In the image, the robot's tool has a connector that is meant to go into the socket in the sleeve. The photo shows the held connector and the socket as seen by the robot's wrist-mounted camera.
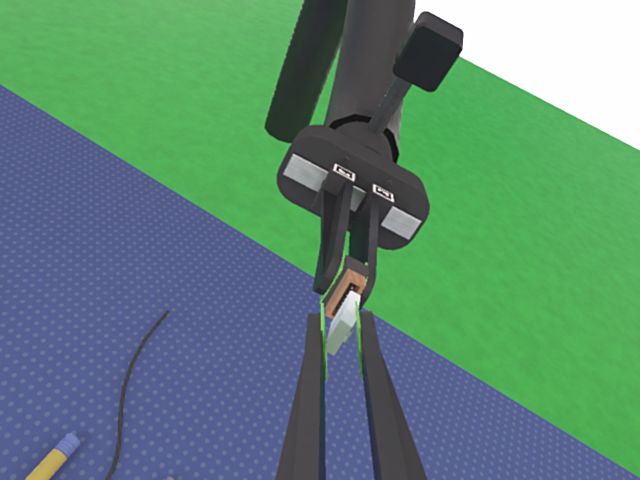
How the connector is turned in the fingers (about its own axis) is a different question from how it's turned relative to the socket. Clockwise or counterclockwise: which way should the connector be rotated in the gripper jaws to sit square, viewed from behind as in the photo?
Counterclockwise
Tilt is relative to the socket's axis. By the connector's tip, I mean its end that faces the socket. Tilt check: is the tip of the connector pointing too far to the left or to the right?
right
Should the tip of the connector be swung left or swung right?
It should be swung left.
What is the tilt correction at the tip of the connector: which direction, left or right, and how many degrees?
Left, 6.9°
